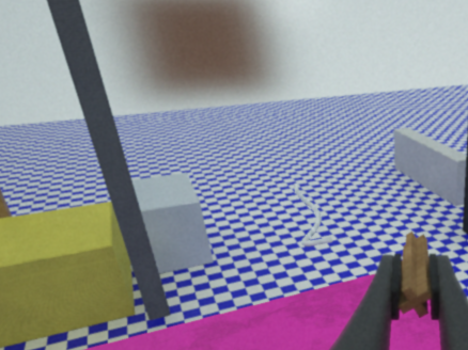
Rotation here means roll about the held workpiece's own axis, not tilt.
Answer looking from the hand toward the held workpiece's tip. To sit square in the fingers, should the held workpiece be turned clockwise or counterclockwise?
Clockwise
